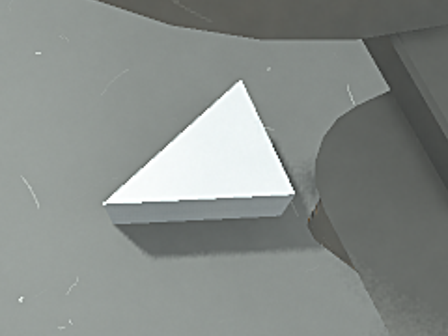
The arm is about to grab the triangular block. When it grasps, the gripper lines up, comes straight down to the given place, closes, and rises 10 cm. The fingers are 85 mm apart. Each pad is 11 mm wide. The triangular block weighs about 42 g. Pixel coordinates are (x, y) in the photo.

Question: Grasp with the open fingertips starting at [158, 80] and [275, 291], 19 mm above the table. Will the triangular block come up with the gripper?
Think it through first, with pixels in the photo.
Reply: Way in: clear.
The fingers overlap it by 18 mm from their tips.
Width at the pads: 31 mm
Once gripped, the pads press on it about 20° from head-on.
Weight: about 42 g
Center of mass: [211, 172], 1 mm horizontally from the middle of where it's gripped
The pads can hold that.
Answer: Yes.
